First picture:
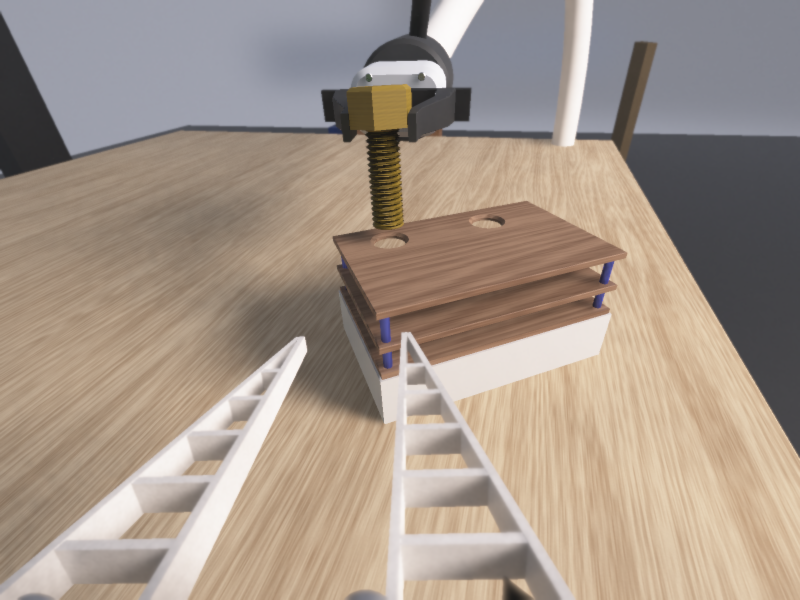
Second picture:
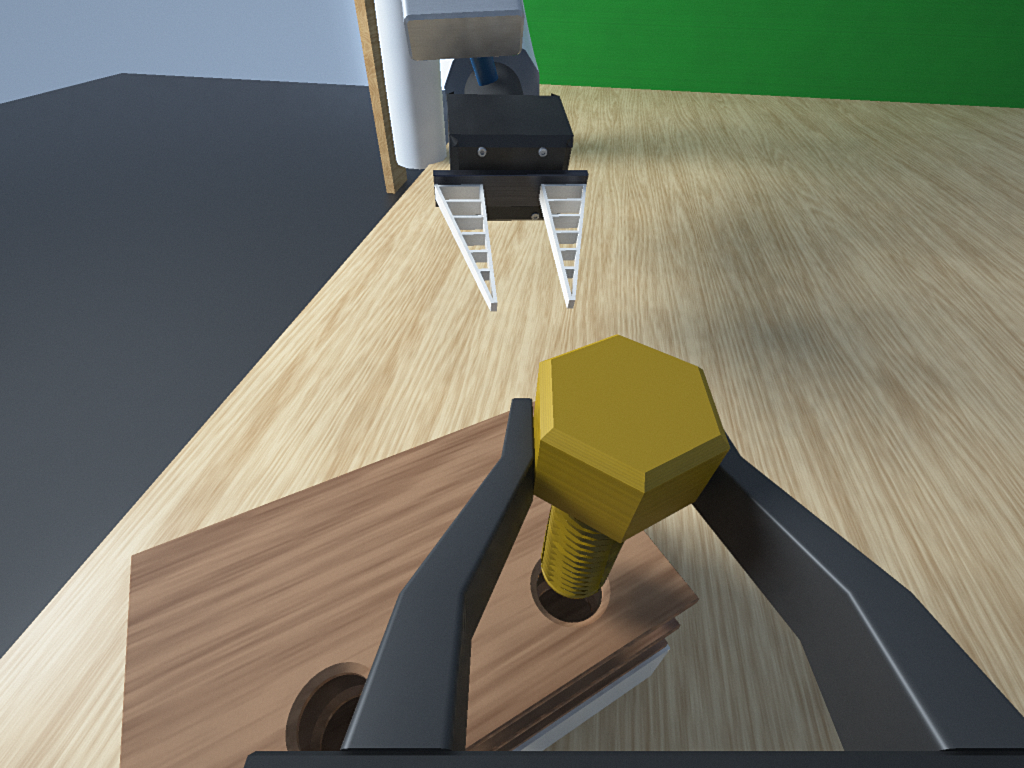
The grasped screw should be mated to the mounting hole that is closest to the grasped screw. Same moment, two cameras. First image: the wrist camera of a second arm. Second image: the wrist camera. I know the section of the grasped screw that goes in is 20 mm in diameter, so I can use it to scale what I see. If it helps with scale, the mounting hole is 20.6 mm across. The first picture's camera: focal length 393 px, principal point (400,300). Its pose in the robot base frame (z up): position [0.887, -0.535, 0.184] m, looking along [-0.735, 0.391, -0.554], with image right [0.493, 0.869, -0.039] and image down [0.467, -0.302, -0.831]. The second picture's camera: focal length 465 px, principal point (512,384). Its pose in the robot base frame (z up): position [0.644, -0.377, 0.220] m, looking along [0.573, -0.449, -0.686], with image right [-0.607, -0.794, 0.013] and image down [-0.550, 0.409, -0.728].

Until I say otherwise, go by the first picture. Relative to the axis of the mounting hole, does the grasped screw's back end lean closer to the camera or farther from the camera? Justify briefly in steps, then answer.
If it were straight, the grasped screw would be seen about 67° from end-on
It's seen about 71° from end-on
Its back end leans 71 - 67 = 4° farther from the camera, so its bottom points closer to the camera
Answer: Farther

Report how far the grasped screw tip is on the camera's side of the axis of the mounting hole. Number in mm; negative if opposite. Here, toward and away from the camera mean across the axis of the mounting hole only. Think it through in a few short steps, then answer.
The first picture: bottom at (388,225), mounting hole at (389,239)
The second picture: bottom at (573,565), mounting hole at (570,585)
Let g be the gap along the axis, d the offset away from the first picture's camera, and s the offset to the right in the first picture
s ≈ -0.3 mm
In the first picture it looks 9.0 mm out along the axis: 0.91 g + 0.42 d = 9.0
In the second picture it looks 5.5 mm out along the axis: 0.41 g - 0.8 d - 0.43 s = 5.5
Solving: g = 10.5 mm, d = -1.3 mm
Answer: +1.3
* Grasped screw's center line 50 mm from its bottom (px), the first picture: (382,139)
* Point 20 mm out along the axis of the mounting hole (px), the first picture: (387,209)
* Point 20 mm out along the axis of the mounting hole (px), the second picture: (577,554)
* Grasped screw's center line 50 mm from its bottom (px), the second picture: (603,474)
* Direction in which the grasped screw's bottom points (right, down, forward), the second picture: [-0.03, 0.68, 0.74]
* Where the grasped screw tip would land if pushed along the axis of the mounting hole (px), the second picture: (569,581)
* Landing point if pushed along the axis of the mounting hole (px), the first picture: (389,240)

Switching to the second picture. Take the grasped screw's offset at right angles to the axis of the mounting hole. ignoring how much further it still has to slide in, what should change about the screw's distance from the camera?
make it closer
